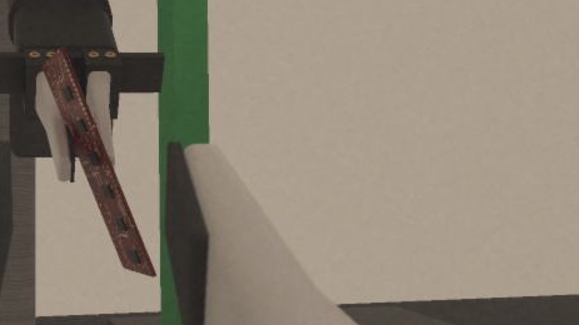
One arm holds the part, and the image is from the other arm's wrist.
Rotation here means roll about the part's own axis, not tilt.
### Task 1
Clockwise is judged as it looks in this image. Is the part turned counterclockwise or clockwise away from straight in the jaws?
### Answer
counterclockwise
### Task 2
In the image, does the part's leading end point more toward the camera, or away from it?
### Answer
toward
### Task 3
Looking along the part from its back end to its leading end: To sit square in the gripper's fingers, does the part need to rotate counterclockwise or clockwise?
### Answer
counterclockwise
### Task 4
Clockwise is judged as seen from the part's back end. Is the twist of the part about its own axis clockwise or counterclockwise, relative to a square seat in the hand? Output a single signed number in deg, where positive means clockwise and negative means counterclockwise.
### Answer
21.5
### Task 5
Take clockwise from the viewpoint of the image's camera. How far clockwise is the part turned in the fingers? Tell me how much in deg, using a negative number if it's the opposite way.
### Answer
-21.5
